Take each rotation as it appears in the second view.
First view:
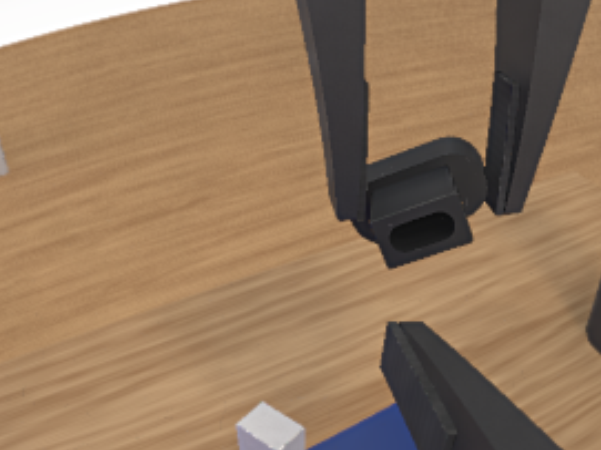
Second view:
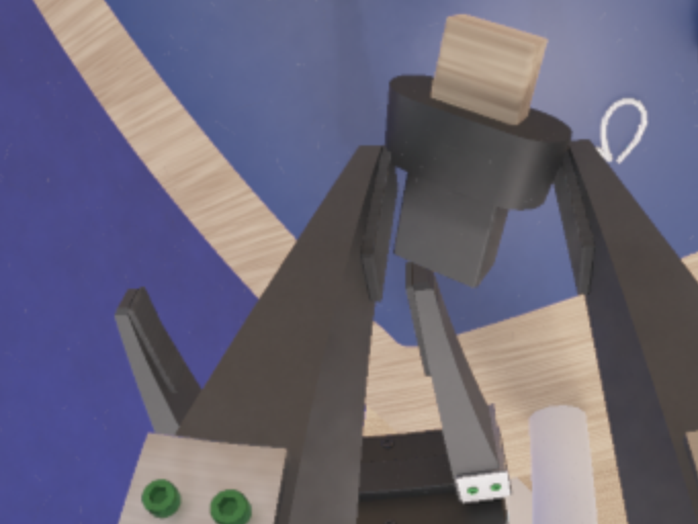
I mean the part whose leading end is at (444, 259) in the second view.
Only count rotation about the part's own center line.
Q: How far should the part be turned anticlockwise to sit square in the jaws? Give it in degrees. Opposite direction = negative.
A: 23

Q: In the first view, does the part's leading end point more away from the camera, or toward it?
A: Toward

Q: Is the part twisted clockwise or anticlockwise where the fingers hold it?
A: Clockwise

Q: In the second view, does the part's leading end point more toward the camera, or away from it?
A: Away
